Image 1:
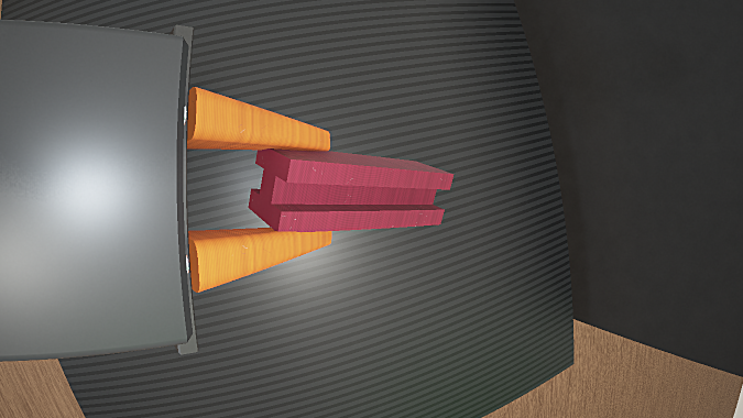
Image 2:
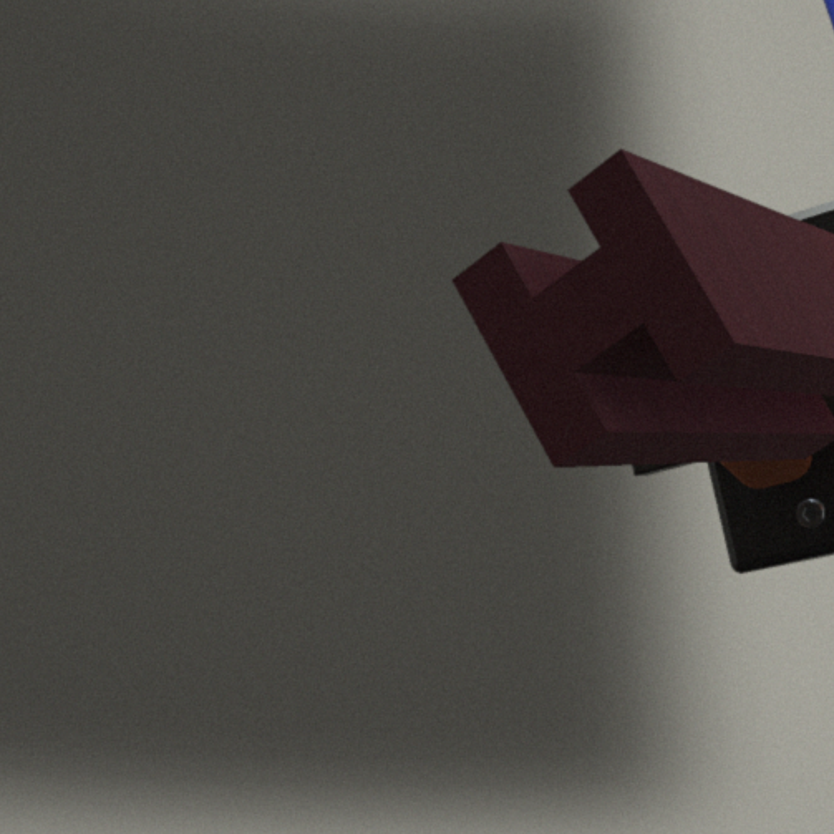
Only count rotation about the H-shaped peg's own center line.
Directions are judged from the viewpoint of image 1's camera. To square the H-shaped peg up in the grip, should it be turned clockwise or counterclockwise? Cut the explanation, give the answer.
Counterclockwise

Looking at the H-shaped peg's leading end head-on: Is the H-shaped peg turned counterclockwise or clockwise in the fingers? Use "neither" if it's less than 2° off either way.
Counterclockwise

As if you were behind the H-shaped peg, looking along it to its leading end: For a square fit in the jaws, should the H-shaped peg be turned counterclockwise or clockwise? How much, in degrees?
Counterclockwise, 18°
